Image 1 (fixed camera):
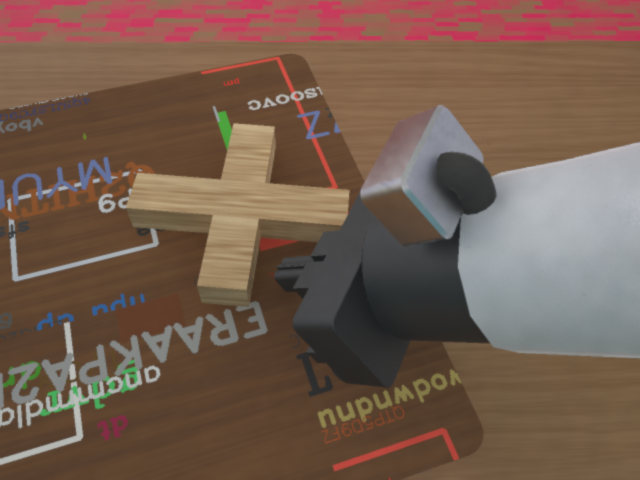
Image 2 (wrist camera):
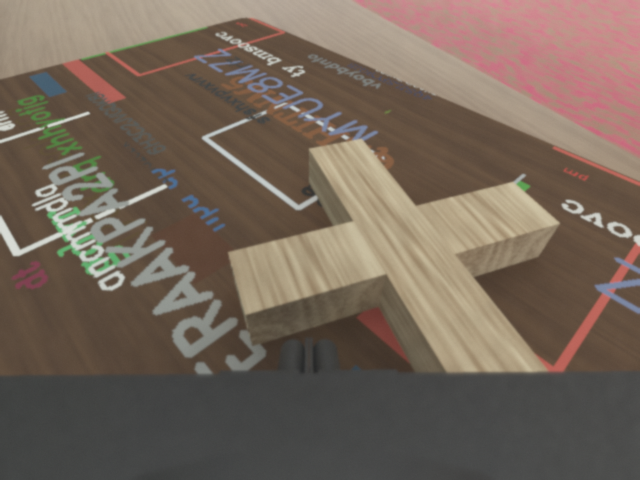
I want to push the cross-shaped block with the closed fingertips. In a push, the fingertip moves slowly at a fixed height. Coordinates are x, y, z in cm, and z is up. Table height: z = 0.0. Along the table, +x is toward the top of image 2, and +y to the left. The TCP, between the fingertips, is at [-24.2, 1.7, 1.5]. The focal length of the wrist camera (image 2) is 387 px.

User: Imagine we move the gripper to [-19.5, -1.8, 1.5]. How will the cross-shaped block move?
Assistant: It slides along with almost no turn.
